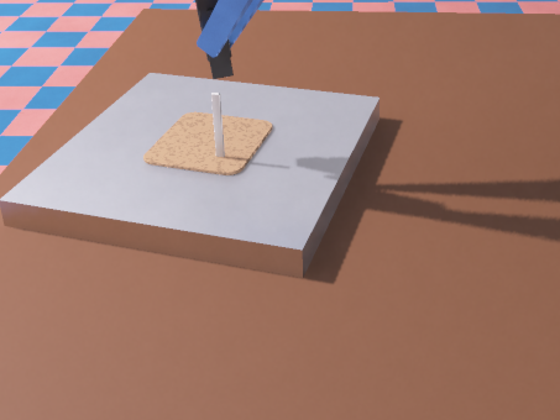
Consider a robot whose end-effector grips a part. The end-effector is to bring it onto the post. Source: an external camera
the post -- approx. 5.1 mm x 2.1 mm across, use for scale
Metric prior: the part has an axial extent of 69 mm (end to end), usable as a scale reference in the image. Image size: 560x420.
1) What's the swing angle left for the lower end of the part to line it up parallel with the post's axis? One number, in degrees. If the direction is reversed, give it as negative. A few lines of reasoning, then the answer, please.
Lower end at (222, 73)
30 mm back along its center line: (214, 28)
If it were straight, that would be at (219, 24)
The difference has a component of 5.4 px left
At about 1.8 px/mm, that's 5.4 / 1.8 = 3.0 mm
Its top leans asin(3.0 / 30) = 6° that way, so its lower end points right
Final answer: 6

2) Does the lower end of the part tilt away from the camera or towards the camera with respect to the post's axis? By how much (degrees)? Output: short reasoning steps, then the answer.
Lower end at (222, 73)
30 mm back along its center line: (214, 28)
If it were straight, that would be at (219, 24)
The difference has a component of 2.4 px towards the camera
At about 0.62 px/mm, that's 2.4 / 0.62 = 3.9 mm
Its top leans asin(3.9 / 30) = 7° that way, so its lower end points away from the camera
Final answer: away, 7°

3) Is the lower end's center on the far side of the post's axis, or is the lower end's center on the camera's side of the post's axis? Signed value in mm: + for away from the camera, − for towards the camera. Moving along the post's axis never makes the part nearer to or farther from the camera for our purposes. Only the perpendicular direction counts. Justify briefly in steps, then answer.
Lower end at (222, 73), post at (215, 93)
Gap along the axis ≈ 8.5 mm
Pushed straight on, it lands at (223, 87)
Its miss has a component of 5.3 px away from the camera
Scale that way ≈ 0.72 px/mm
Offset = 5.3 / 0.72 = 7.4 mm
Final answer: 7.4
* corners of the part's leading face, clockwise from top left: (211, 71), (232, 68), (233, 75), (213, 79)
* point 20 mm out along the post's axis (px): (213, 60)
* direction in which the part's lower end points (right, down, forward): [0.10, 0.84, 0.54]
